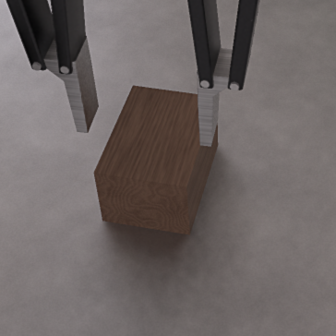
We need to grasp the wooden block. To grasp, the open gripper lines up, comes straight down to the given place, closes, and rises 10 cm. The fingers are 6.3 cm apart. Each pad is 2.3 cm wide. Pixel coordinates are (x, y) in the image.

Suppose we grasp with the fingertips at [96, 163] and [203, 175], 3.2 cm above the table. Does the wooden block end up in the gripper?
Yes.
